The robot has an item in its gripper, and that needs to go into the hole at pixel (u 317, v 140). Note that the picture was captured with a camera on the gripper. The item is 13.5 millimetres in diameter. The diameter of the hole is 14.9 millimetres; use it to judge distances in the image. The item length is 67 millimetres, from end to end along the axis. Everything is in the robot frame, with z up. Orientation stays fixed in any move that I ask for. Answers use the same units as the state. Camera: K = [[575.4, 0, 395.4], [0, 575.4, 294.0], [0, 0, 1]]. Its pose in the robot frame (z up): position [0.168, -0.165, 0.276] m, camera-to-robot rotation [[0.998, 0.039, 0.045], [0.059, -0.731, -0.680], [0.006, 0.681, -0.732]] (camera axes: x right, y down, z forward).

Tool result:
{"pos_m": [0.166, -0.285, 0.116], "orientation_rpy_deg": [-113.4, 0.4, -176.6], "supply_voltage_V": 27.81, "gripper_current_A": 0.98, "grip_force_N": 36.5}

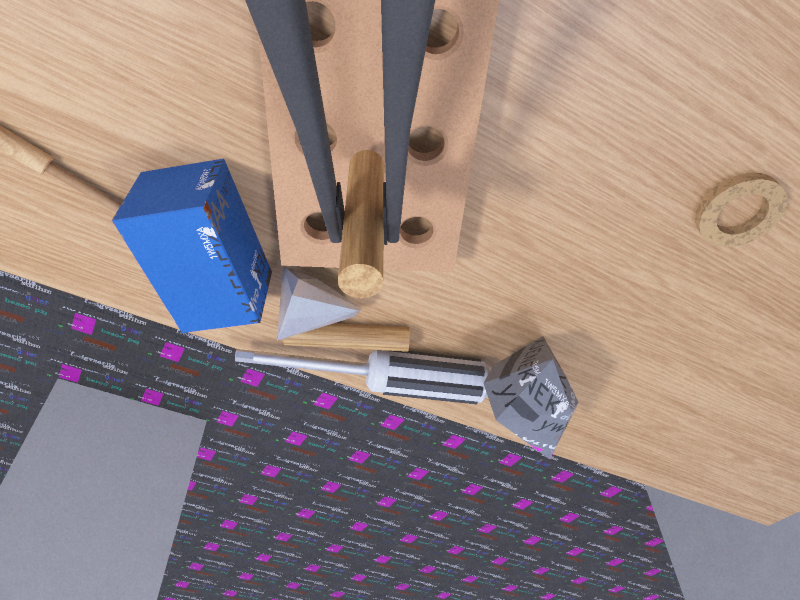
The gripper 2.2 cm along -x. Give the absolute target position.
[0.144, -0.285, 0.116]
